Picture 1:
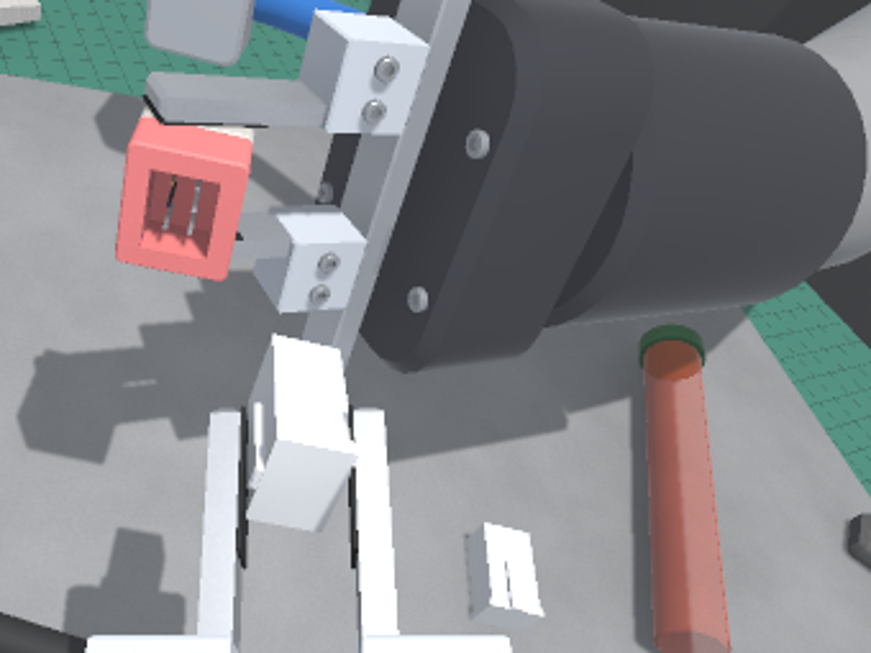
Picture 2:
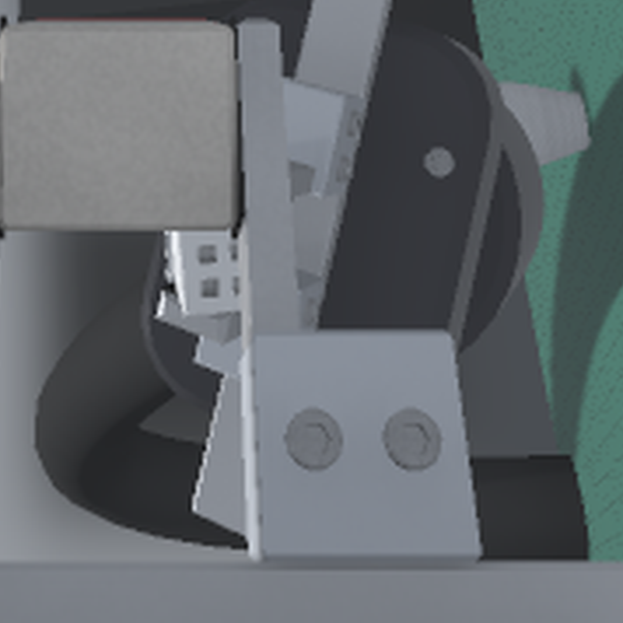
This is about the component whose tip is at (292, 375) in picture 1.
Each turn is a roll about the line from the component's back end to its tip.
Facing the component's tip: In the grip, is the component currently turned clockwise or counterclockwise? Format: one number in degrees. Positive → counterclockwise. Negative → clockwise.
19
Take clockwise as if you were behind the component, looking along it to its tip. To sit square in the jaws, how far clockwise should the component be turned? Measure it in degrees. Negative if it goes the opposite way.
-19
